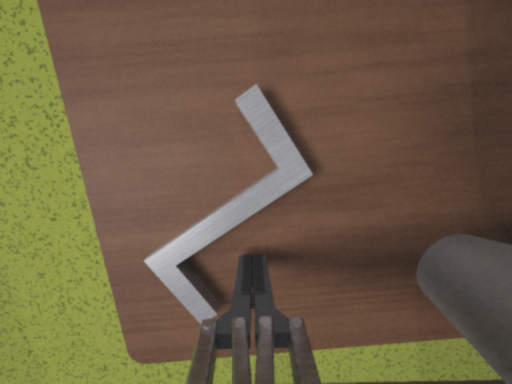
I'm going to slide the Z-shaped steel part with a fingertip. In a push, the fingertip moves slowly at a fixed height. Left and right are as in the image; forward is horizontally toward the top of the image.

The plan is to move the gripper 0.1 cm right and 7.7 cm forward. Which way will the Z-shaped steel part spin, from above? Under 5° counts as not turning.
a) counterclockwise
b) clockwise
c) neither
a

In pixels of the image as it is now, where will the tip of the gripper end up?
(253, 157)

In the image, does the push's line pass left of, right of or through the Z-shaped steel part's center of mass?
Right of it
